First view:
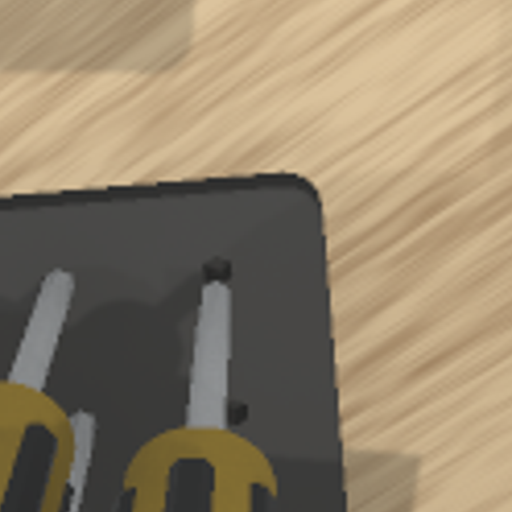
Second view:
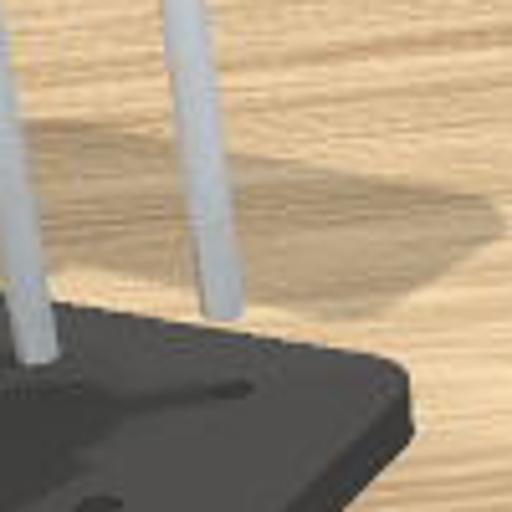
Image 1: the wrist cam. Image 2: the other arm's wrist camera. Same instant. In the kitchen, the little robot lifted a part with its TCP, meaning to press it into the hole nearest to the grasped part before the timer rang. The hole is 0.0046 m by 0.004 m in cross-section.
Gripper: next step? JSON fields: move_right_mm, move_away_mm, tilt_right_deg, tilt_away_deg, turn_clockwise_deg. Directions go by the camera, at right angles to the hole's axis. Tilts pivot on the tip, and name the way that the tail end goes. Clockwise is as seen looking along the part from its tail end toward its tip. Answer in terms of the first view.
{"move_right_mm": 0.0, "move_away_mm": 0.2, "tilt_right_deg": 0, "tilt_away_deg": 0, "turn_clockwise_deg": -10}

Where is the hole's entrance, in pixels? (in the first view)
[217, 270]

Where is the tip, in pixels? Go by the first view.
[216, 294]

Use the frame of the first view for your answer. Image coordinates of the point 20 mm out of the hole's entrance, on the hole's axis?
[212, 336]

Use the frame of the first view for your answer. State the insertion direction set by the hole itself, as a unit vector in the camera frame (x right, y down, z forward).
[0.01, -0.37, 0.93]

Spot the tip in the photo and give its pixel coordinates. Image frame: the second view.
[222, 315]

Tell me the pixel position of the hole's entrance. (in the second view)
[230, 390]

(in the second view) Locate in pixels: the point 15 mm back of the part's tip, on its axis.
[203, 167]

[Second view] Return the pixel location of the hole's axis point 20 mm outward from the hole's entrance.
[206, 197]

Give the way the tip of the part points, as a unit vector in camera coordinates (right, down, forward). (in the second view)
[0.07, 0.85, 0.53]

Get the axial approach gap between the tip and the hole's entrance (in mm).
8

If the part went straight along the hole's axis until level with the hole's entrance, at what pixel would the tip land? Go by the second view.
[232, 389]

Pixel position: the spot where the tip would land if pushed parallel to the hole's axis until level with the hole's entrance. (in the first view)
[218, 269]
